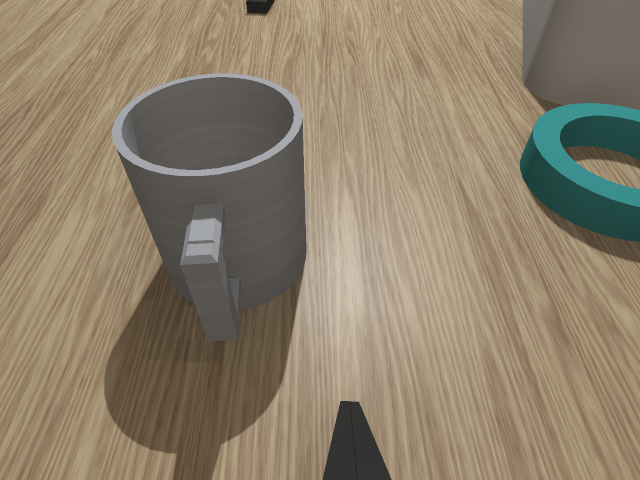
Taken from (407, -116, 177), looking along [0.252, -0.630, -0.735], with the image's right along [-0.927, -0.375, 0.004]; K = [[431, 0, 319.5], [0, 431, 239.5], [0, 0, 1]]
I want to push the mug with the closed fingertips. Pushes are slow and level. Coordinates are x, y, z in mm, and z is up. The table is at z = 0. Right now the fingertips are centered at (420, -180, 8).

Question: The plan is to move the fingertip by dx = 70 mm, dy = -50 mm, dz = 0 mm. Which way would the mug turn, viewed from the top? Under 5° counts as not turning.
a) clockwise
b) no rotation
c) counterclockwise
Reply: b
